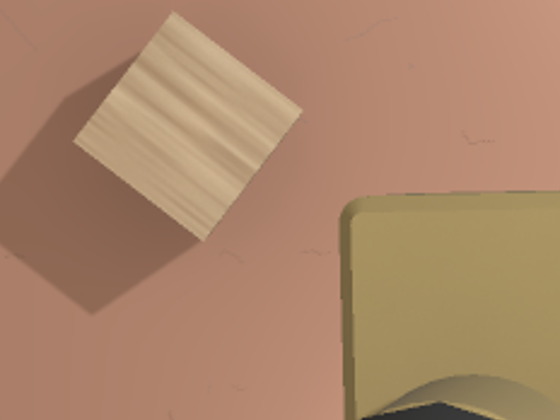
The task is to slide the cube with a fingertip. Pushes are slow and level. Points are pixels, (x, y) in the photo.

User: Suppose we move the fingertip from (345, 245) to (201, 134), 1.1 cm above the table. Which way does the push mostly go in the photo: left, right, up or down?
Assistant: left

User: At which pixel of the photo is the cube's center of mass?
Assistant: (191, 128)

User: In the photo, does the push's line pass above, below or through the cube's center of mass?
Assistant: Through it

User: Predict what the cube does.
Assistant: It slides along with almost no turn.
